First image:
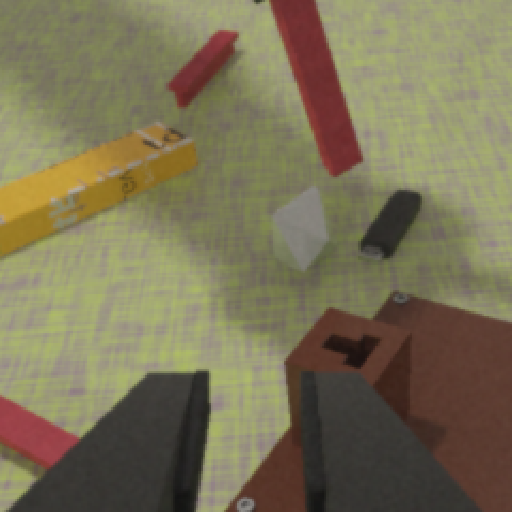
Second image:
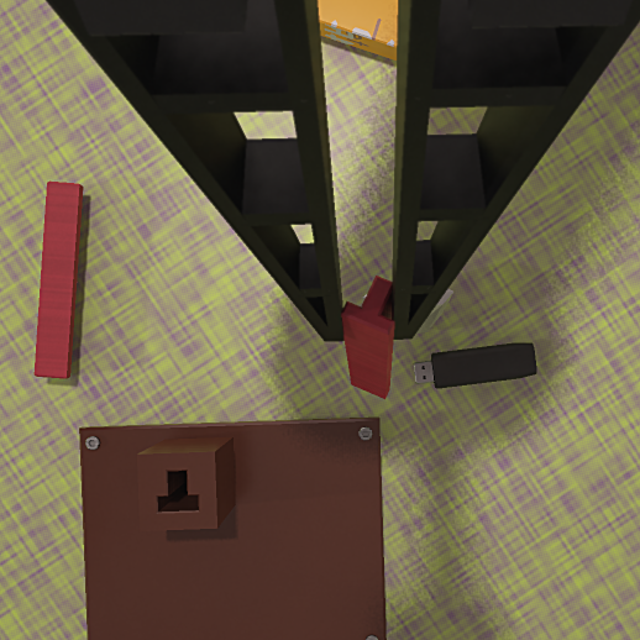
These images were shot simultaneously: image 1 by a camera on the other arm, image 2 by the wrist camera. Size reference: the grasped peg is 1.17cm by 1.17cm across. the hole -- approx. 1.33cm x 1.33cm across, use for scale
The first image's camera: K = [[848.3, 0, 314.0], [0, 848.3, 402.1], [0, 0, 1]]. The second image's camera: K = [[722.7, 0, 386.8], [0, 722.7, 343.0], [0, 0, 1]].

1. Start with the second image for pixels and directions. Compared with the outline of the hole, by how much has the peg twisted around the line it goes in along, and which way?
Clockwise, 25.6°.
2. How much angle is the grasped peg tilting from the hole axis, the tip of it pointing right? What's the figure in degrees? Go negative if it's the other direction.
0.6
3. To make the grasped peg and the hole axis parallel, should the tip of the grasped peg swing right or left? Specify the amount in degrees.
Left, 0.6 degrees
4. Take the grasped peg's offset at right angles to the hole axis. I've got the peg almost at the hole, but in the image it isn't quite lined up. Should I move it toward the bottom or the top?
bottom
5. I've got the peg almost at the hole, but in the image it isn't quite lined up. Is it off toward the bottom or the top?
top
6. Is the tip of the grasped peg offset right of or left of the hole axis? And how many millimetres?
Right, 65.2 mm
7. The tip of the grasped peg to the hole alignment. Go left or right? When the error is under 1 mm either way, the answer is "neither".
Left
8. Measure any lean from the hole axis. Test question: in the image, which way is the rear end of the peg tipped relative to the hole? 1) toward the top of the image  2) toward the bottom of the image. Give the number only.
1
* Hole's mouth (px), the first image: (348, 345)
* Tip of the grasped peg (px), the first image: (339, 167)
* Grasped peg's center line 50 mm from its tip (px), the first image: (288, 8)
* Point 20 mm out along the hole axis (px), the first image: (346, 285)
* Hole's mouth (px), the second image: (177, 491)
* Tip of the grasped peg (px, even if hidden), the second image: (375, 376)
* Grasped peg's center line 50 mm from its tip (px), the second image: (375, 328)
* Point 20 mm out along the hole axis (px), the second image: (159, 506)
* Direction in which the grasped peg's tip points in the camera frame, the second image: [-0.01, 0.28, 0.96]
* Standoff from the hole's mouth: 11.0 mm
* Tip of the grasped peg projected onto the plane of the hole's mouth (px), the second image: (375, 373)
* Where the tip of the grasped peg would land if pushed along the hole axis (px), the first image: (341, 197)
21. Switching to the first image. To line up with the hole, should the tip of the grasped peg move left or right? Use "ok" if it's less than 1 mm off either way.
ok
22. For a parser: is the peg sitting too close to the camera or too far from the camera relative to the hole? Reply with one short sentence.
It is too far from the camera.
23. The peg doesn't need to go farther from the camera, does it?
No, it doesn't.
